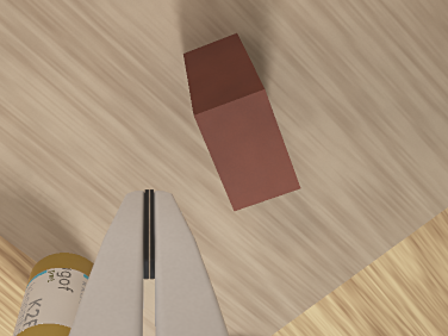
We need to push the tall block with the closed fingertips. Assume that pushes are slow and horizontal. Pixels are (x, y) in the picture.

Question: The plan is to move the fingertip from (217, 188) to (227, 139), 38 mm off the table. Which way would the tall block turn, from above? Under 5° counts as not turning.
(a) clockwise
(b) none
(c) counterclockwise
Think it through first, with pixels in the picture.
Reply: In the picture, it goes mostly up.
The center of mass is at (235, 114). Projected to the push's height, it's at (234, 110).
The push's line passes through the center of mass.
Pushing up, through the center of mass, slides it with almost no turn.
Answer: b
